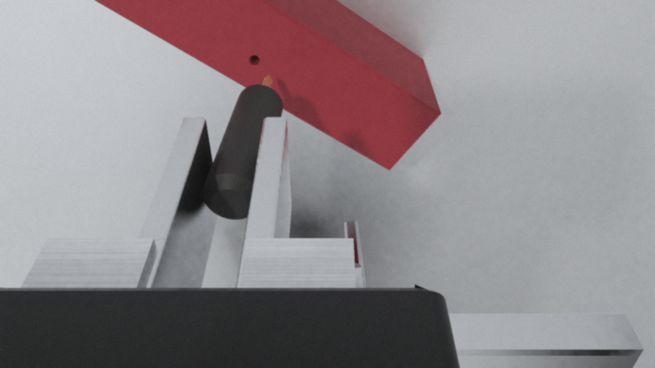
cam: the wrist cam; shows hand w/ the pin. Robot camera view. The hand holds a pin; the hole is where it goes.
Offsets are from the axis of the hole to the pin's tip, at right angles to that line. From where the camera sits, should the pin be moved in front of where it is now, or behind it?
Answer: in front

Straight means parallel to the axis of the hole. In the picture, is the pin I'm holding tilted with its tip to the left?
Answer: No

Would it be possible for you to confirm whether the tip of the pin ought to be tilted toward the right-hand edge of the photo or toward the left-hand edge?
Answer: It ought to be tilted toward the left-hand edge.
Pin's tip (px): (269, 75)
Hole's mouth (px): (254, 60)
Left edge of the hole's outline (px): (249, 59)
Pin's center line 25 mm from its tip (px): (254, 123)
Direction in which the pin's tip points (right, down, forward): [0.05, -0.59, 0.81]
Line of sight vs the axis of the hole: 25°
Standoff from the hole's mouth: 4.5 mm
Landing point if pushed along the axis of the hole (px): (271, 67)
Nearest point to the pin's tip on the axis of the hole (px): (252, 67)
